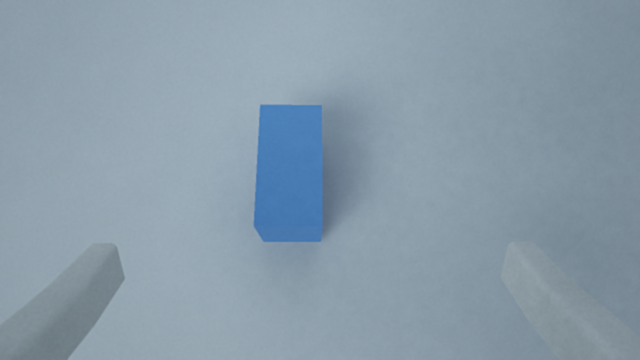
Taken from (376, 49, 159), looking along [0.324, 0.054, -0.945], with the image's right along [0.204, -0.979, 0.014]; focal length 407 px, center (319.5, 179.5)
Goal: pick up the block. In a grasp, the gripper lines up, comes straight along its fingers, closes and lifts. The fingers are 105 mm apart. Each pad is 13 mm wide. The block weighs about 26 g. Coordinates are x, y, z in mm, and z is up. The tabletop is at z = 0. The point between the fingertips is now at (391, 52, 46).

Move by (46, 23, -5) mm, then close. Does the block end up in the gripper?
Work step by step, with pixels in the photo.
Open fingertips: (112, 108) and (435, 109)
Their height above the table: 41 mm
Way in: clear.
Between the pads: nothing. They close 12 mm short of it.
Answer: No

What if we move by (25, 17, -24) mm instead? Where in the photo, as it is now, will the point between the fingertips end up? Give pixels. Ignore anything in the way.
(282, 190)

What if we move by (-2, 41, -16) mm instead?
(183, 248)
